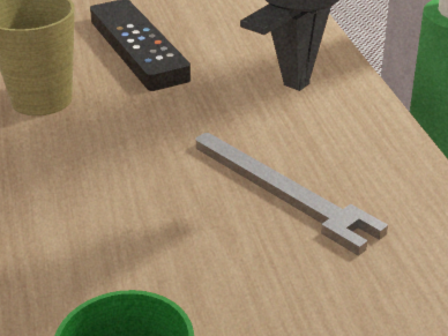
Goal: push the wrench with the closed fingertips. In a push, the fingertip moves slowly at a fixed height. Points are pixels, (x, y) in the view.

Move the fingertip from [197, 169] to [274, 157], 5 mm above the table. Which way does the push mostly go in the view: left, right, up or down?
right

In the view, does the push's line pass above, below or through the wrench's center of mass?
Above it

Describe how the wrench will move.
It slides, and turns clockwise by about 25° (seen from above).
